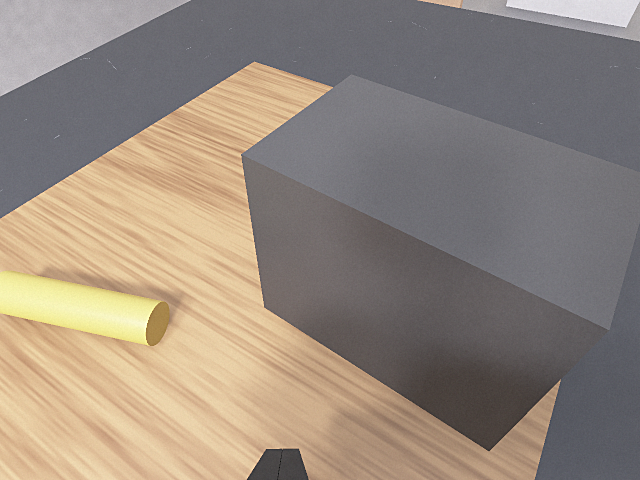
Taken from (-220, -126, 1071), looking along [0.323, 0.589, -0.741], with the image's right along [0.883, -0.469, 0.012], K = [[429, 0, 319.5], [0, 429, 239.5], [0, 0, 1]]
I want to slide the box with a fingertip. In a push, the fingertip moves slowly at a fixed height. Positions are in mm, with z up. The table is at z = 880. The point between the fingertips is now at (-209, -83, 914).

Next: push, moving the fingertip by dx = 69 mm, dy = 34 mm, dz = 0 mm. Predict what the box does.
It slides along with almost no turn.

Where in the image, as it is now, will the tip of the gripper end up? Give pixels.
(393, 303)

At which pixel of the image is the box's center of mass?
(417, 255)
